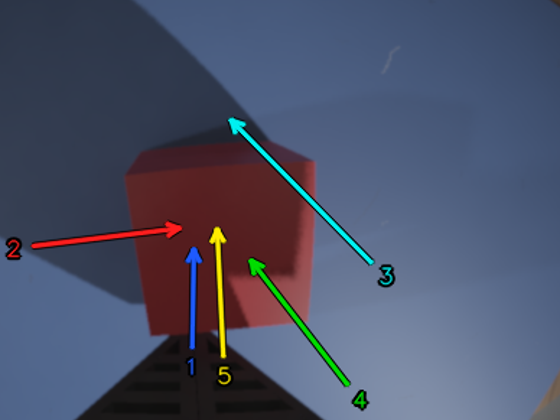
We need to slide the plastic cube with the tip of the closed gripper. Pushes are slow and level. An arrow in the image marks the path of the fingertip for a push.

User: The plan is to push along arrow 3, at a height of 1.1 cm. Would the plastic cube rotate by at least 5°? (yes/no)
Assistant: yes
